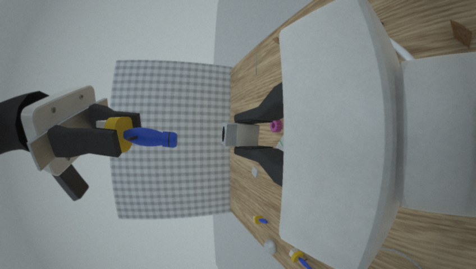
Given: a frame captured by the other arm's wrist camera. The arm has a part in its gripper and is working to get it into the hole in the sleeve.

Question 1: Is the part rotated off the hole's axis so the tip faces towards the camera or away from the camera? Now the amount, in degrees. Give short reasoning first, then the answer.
If it were straight, the part would be seen about 88° from end-on
It's seen about 107° from end-on
Its tail end leans 107 - 88 = 19° away from the camera, so its tip points towards the camera
Final answer: 19° towards
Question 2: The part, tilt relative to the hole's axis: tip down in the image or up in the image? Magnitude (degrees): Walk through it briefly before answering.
Tip at x=176, y=140
30 mm back along its center line: x=136, y=136
If it were straight, that would be at x=130, y=139
The difference has a component of 3.3 px up in the image
At about 1.54 px/mm, that's 3.3 / 1.54 = 2.1 mm
Its tail end leans asin(2.1 / 30) = 4° that way, so its tip points down in the image
Final answer: 4° down
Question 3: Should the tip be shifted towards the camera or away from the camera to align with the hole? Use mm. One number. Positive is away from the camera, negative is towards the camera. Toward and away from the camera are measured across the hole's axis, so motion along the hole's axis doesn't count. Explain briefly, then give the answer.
Tip at x=176, y=140, hole at x=223, y=134
Gap along the axis ≈ 29.6 mm
Pushed straight in, it lands at x=220, y=140
Its miss has a component of 2.6 px away from the camera
Scale that way ≈ 0.44 px/mm
Offset = 2.6 / 0.44 = 5.9 mm
Final answer: -5.9
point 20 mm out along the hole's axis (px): x=192, y=133
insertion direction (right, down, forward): [0.92, 0.02, 0.38]
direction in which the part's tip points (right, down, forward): [0.99, 0.09, 0.06]
